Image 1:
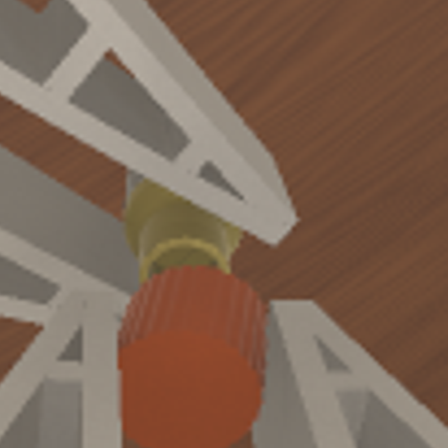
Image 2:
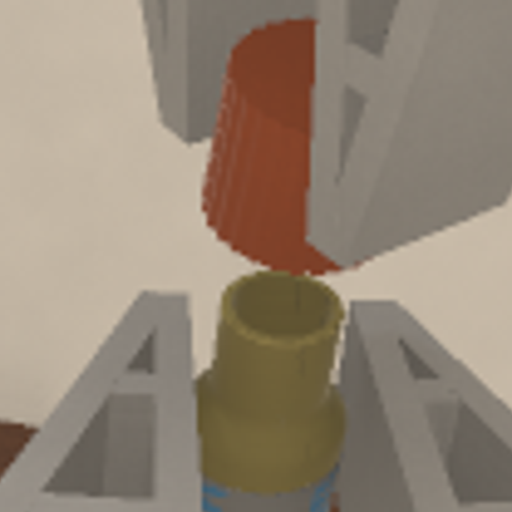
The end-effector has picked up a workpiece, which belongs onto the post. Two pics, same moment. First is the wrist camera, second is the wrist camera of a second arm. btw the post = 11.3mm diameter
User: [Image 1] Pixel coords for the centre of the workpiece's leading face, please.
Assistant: (196, 326)

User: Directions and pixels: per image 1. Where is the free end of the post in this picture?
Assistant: (184, 277)

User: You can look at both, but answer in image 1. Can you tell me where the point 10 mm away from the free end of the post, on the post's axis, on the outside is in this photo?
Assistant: (185, 318)

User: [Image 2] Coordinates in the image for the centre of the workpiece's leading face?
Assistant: (297, 209)

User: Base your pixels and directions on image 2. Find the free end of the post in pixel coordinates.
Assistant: (282, 305)

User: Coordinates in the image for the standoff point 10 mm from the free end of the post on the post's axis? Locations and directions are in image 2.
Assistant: (296, 219)

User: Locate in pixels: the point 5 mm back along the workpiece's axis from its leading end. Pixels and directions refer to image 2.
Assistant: (308, 167)

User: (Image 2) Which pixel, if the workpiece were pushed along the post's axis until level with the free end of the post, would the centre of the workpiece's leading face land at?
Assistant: (284, 292)

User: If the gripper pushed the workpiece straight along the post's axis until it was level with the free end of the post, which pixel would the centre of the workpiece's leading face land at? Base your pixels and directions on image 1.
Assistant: (195, 286)

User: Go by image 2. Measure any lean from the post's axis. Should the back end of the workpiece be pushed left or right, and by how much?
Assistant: Left, 4.4°

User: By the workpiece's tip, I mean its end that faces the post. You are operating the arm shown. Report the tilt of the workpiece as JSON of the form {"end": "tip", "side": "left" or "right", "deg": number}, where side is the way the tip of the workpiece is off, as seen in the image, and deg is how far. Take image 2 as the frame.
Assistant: {"end": "tip", "side": "left", "deg": 4.4}

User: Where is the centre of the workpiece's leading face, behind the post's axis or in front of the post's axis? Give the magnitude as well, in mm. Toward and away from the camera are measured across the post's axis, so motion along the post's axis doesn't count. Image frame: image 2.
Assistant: behind, 2 mm

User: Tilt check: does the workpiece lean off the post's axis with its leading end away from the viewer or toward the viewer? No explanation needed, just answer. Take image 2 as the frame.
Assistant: away

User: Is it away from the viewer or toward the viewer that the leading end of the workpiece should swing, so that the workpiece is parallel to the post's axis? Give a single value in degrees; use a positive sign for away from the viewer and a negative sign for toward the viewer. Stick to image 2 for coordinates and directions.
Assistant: -5.8
